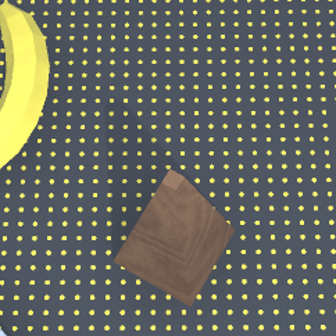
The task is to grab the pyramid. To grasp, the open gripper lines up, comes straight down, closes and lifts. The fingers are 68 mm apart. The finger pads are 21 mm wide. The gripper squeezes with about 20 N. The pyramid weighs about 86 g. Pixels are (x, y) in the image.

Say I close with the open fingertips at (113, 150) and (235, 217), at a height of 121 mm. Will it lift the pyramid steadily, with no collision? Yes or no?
Yes
